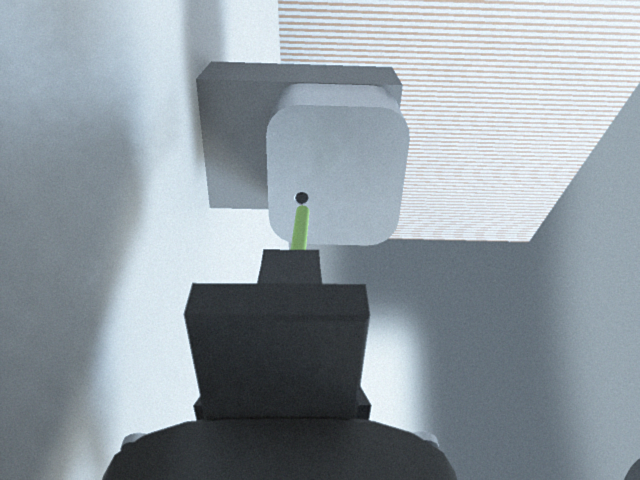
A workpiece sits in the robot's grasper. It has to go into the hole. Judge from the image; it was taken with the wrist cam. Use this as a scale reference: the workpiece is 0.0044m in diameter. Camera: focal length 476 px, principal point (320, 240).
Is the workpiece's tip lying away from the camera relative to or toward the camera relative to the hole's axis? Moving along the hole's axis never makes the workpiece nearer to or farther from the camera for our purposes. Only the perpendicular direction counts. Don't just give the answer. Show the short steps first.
Tip at (302, 210), hole at (301, 198)
Gap along the axis ≈ 18.1 mm
Pushed straight in, it lands at (304, 185)
Its miss has a component of 12.6 px toward the camera
Scale that way ≈ 2.51 px/mm
Offset = 12.6 / 2.51 = 5.0 mm
Answer: toward
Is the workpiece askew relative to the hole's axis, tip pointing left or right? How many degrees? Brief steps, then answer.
Tip at (302, 210)
20 mm back along its center line: (298, 244)
If it were straight, that would be at (300, 244)
The difference has a component of 2.1 px left
At about 3.49 px/mm, that's 2.1 / 3.49 = 0.6 mm
Its rear end leans asin(0.6 / 20) = 2° that way, so its tip points right
Answer: right, 2°
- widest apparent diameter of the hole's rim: 13 px
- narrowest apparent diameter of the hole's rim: 12 px
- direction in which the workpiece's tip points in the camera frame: [0.03, -0.53, 0.84]
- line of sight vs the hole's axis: 27°
